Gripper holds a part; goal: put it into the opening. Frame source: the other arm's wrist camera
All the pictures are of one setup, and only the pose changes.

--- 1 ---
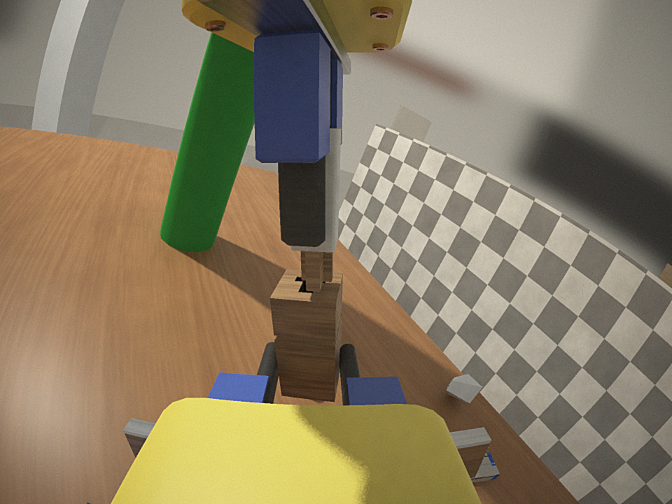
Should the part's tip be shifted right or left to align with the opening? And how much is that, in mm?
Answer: 2.2 mm left
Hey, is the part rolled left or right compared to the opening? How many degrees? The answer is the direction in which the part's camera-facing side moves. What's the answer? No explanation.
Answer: 1° right
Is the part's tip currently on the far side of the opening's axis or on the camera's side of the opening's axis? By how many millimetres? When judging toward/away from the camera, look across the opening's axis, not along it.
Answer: 4.2 mm to the camera's side
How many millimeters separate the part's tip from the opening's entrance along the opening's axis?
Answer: 2.5 mm

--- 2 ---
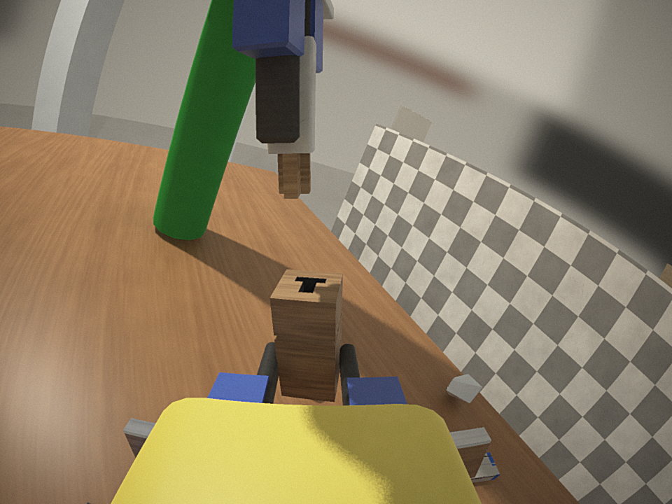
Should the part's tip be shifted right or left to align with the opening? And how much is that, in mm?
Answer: 4.0 mm right
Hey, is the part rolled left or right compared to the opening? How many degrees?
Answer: 5° right
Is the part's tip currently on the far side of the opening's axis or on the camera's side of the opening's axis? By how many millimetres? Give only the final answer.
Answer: 4.1 mm to the far side
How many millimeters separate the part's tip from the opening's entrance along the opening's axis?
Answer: 28.7 mm

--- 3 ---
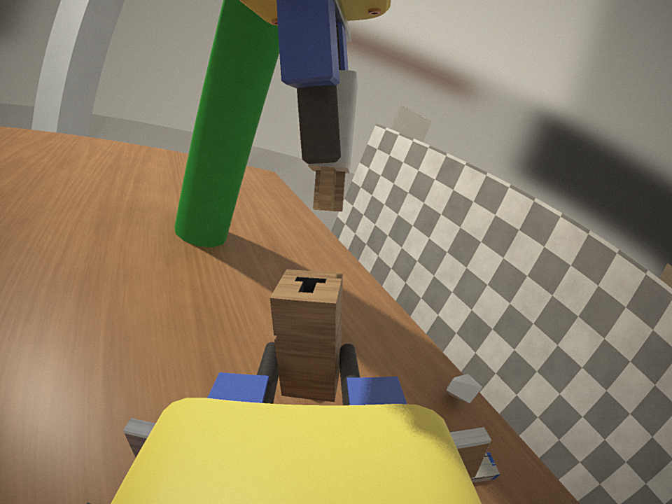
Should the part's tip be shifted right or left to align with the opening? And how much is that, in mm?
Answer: 6.0 mm left
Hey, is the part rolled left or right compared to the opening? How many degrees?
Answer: 0°
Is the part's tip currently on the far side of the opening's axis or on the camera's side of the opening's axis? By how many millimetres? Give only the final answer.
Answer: 9.1 mm to the far side
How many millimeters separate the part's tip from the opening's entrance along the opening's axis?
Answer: 22.4 mm

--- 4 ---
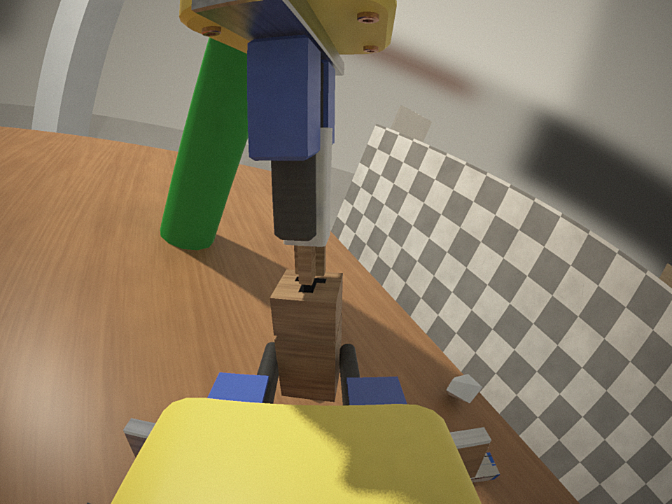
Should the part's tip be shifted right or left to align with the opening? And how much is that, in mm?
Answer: 0.0 mm
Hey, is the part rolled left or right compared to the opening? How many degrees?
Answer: 0°
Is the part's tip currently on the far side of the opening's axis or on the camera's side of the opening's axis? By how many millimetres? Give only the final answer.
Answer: 0.0 mm
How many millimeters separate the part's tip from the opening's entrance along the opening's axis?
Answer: 2.5 mm

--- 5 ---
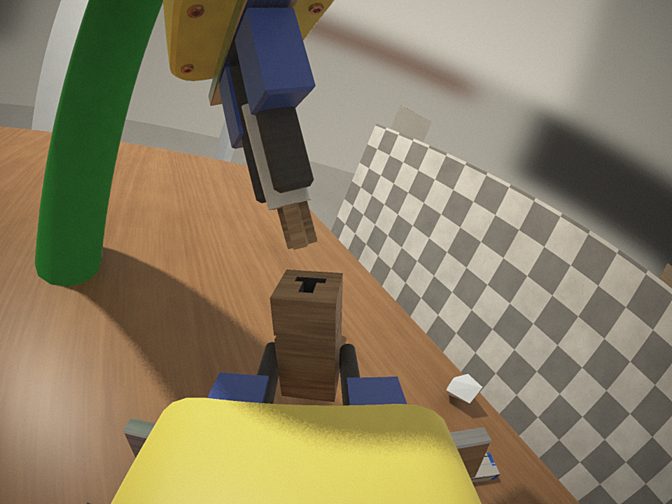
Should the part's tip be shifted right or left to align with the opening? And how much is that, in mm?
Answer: 1.8 mm right
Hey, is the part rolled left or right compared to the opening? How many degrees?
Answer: 9° right
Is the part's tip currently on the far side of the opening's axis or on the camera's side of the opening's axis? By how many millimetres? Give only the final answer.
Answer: 0.5 mm to the far side
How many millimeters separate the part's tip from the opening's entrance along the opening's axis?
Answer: 13.3 mm

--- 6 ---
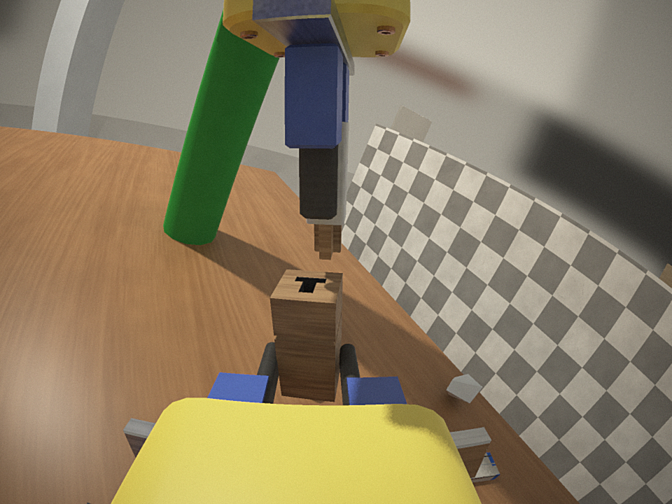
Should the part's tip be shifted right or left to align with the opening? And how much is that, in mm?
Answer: 6.4 mm left
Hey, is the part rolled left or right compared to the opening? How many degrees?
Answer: 1° right
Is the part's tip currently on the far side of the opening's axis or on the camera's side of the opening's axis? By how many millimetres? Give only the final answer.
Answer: 15.2 mm to the far side
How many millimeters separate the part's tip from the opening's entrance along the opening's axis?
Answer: 4.2 mm
